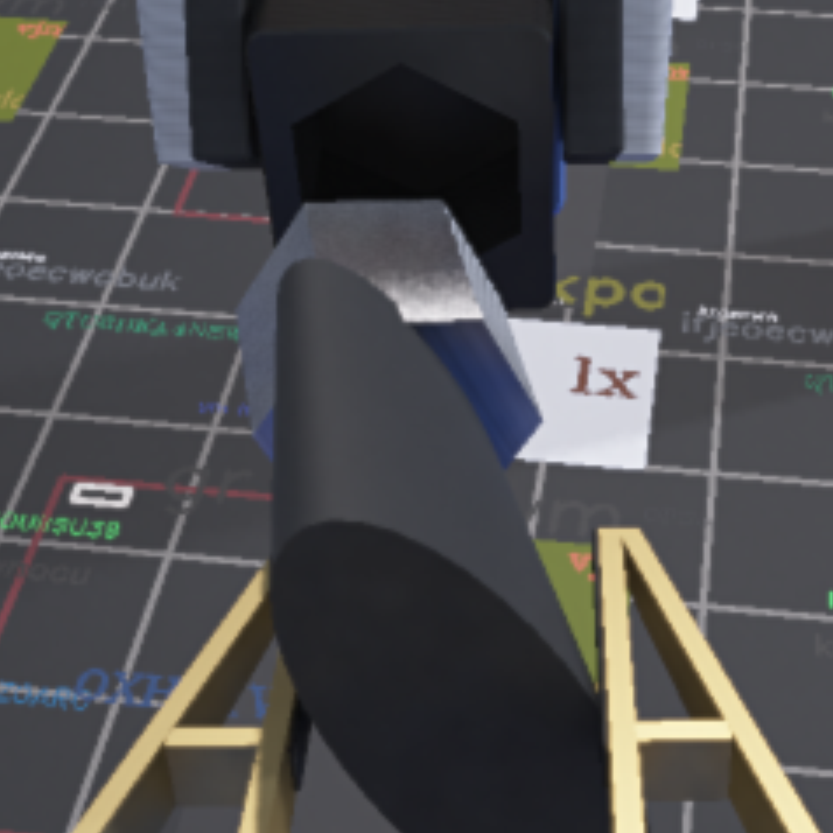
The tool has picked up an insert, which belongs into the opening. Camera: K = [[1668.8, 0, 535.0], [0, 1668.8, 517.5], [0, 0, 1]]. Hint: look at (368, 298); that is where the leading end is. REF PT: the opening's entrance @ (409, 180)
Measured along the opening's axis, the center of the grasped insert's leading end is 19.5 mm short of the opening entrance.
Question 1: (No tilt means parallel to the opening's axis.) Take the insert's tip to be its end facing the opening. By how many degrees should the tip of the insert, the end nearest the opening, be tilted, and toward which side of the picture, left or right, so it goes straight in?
11° to the right
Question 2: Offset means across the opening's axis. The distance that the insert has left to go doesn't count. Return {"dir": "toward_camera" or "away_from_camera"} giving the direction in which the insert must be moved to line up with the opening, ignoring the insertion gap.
{"dir": "toward_camera"}
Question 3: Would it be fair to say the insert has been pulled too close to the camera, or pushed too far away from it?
pushed
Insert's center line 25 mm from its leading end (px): (401, 431)
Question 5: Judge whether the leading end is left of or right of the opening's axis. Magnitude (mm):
3 mm left
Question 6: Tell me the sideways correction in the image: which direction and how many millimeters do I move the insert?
Right, 3 mm
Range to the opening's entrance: 20.3 cm
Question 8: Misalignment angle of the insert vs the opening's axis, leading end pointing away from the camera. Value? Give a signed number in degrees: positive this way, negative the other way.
4
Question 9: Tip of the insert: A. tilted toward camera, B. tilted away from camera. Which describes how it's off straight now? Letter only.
B
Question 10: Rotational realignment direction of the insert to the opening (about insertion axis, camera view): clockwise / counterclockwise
clockwise
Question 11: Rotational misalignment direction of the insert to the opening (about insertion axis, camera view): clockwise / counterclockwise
counterclockwise
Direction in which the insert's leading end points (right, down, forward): [-0.21, -0.64, 0.74]
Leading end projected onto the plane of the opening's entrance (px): (380, 204)
